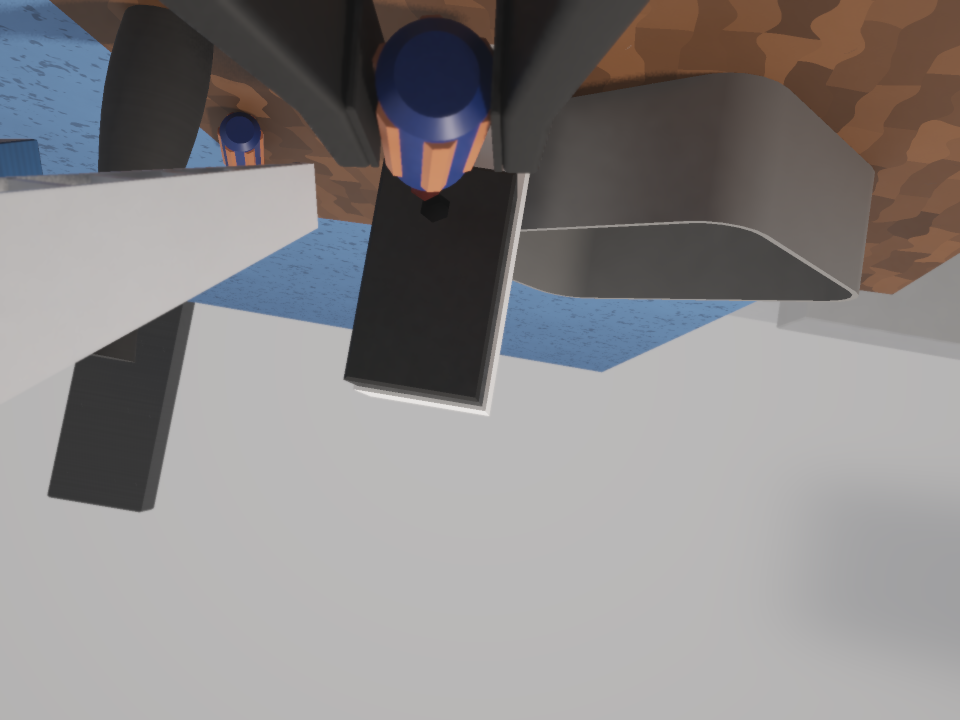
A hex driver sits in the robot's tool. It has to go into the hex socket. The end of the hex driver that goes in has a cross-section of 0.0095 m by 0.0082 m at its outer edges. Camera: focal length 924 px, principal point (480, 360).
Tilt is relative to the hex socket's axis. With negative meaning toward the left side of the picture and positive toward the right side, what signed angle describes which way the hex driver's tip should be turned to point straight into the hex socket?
+3°
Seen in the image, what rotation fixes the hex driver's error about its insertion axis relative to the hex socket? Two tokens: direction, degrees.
clockwise 7
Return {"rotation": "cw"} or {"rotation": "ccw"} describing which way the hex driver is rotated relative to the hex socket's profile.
{"rotation": "ccw"}
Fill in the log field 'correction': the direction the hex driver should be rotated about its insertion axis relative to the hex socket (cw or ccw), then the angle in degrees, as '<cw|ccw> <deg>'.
cw 7
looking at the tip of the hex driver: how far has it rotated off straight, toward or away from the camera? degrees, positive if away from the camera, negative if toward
+11°
